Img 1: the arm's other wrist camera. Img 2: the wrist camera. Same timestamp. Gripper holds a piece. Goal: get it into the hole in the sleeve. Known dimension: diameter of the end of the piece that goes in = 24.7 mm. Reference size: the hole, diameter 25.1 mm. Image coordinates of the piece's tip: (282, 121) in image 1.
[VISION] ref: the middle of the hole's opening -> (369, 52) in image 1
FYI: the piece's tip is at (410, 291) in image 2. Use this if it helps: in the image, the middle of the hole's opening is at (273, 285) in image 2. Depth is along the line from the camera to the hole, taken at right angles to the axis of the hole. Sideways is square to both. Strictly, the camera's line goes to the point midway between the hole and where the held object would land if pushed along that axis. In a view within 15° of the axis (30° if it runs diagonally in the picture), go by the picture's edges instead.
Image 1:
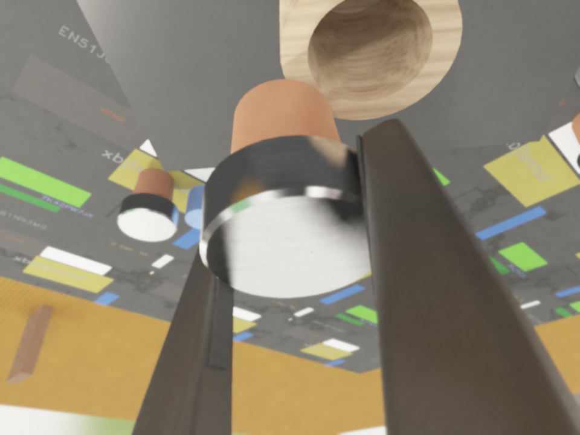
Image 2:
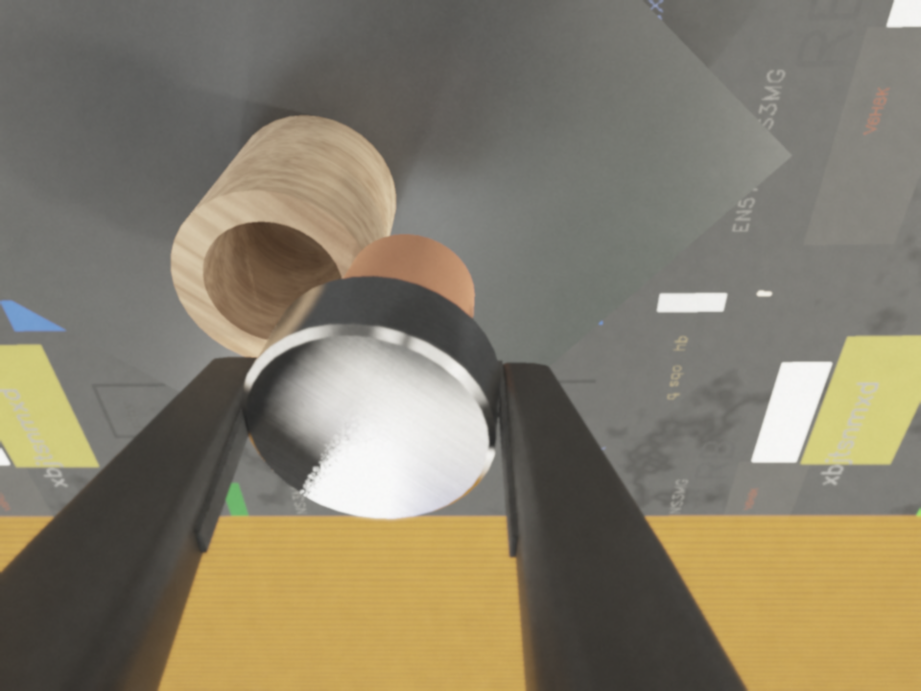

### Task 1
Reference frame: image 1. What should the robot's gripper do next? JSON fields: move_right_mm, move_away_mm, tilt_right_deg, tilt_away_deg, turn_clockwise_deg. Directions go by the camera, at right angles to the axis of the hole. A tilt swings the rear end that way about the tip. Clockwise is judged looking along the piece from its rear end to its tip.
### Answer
{"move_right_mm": 19.9, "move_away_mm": -14.4, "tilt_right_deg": -4, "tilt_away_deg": 2, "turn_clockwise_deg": 0}
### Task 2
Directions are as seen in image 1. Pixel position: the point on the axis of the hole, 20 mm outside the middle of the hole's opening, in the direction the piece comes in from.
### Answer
(383, 121)
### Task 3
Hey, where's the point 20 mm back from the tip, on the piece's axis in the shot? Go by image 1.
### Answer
(289, 184)
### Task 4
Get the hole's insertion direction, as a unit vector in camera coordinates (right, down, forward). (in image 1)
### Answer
[-0.02, -0.82, 0.57]
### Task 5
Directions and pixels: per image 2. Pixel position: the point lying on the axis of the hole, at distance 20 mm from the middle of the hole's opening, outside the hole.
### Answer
(242, 352)
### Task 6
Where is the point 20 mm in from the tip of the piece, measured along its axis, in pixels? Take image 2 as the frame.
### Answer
(389, 359)
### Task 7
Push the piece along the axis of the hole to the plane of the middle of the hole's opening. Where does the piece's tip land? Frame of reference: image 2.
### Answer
(411, 288)
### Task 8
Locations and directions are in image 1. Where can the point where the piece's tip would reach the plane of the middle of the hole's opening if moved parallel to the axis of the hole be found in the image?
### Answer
(282, 118)
